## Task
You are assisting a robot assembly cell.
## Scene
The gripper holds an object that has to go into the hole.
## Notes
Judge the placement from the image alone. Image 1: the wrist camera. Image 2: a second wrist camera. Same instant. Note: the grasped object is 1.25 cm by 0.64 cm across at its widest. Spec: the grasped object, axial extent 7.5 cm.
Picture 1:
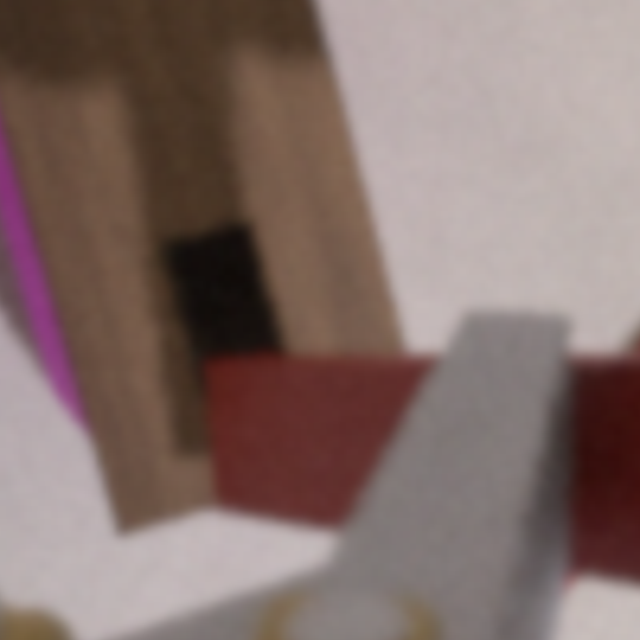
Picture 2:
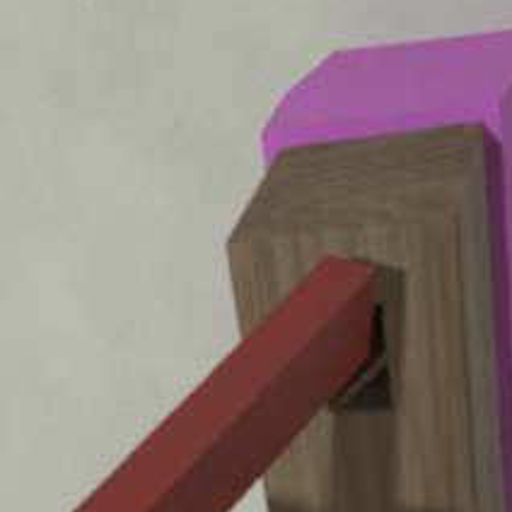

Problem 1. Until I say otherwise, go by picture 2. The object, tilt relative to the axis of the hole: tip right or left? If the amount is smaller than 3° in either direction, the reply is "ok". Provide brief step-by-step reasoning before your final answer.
Tip at (348, 306)
30 mm back along its center line: (219, 443)
If it were straight, that would be at (307, 418)
The difference has a component of 77.4 px left
At about 9.42 px/mm, that's 77.4 / 9.42 = 8.2 mm
Its rear end leans asin(8.2 / 30) = 16° that way, so its tip points right
So: right

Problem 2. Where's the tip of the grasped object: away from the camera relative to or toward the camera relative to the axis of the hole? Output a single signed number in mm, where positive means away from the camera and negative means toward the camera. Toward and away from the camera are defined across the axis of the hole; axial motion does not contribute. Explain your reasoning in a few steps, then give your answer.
Tip at (348, 306), hole at (354, 361)
Gap along the axis ≈ 5.5 mm
Pushed straight in, it lands at (354, 289)
Its miss has a component of 69.2 px toward the camera
Scale that way ≈ 7.56 px/mm
Offset = 69.2 / 7.56 = 9.2 mm
So: -9.2

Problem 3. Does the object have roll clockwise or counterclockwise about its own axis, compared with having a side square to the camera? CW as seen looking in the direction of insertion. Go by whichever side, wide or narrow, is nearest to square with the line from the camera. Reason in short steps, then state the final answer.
Across its tip, its midline runs from (324, 299) to (372, 313)
Square to the camera, that would run from (328, 288) to (367, 324)
So it's rolled about 32° counterclockwise
So: counterclockwise

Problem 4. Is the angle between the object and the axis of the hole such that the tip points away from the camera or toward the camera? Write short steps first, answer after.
Tip at (348, 306)
30 mm back along its center line: (219, 443)
If it were straight, that would be at (307, 418)
The difference has a component of 59.1 px away from the camera
At about 8.31 px/mm, that's 59.1 / 8.31 = 7.1 mm
Its rear end leans asin(7.1 / 30) = 14° that way, so its tip points toward the camera
So: toward

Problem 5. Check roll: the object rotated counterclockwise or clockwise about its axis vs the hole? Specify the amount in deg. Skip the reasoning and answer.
14° clockwise

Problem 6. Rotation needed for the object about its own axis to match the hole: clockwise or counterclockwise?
counterclockwise
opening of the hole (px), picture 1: (226, 310)
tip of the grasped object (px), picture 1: (246, 432)
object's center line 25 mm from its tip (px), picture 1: (370, 442)
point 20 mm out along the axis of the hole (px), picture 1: (238, 359)
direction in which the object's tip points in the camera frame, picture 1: [-0.56, 0.10, 0.82]
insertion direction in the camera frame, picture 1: [-0.28, -0.10, 0.95]
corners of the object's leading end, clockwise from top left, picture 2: (327, 254), (377, 267), (368, 357), (320, 342)
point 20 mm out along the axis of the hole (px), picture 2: (330, 433)
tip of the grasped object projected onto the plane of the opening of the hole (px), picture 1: (242, 416)
